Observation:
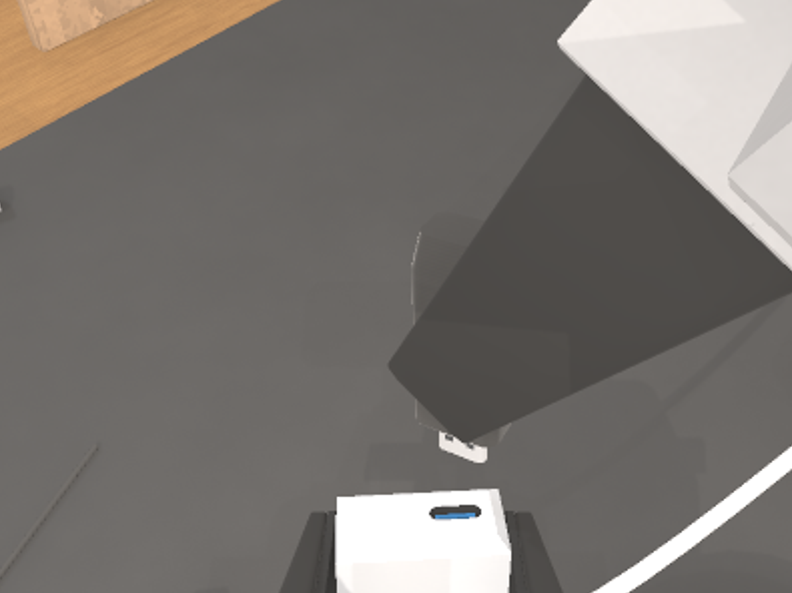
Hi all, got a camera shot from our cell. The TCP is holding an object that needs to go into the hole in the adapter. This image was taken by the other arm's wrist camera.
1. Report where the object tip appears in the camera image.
(462,451)
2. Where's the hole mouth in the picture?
(455,512)
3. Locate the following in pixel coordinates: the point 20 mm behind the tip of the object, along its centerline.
(464,356)
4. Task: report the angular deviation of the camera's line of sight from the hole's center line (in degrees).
43
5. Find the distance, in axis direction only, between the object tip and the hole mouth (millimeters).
12
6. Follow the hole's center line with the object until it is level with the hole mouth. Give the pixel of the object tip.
(460,505)
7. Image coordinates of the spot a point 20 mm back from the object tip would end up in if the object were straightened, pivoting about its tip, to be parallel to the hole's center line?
(467,351)
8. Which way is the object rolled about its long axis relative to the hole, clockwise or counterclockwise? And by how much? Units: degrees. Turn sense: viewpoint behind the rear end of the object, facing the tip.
33° clockwise
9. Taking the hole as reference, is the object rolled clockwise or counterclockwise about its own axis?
clockwise
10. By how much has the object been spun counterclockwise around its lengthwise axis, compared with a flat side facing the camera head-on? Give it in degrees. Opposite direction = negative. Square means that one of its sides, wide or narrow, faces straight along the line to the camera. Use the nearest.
-25
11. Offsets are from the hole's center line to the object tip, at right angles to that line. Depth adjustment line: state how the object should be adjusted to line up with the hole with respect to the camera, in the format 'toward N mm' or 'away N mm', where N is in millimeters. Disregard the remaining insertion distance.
toward 2 mm
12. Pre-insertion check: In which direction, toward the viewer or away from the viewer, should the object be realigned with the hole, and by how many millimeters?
Toward the viewer, 2 mm
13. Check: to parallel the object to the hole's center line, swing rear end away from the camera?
yes
